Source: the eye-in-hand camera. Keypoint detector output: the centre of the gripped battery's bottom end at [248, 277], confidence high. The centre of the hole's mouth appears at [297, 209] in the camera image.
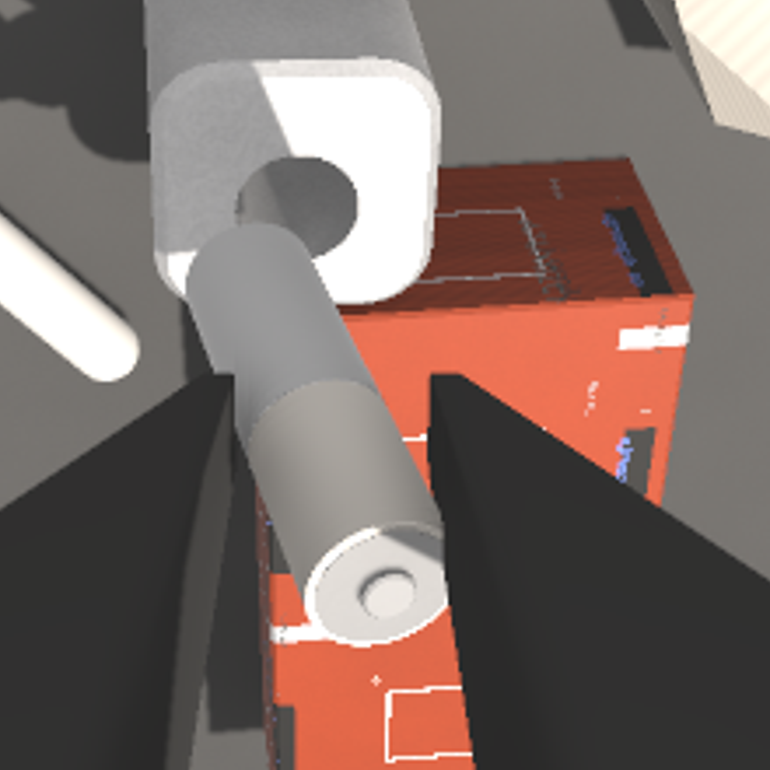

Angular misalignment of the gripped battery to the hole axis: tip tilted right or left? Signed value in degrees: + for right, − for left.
-10
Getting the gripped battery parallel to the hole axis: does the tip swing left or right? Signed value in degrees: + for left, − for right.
-10
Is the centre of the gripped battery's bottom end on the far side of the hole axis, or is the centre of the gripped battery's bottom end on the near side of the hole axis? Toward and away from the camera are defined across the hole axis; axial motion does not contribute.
near side
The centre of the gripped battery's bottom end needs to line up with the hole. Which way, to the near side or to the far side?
far side
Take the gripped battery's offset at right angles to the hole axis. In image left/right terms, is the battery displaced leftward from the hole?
Yes
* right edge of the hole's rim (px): [359, 200]
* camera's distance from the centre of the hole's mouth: 20.0 cm
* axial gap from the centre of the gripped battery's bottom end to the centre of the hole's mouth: 16.9 mm
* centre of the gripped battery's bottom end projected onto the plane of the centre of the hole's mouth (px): [238, 196]
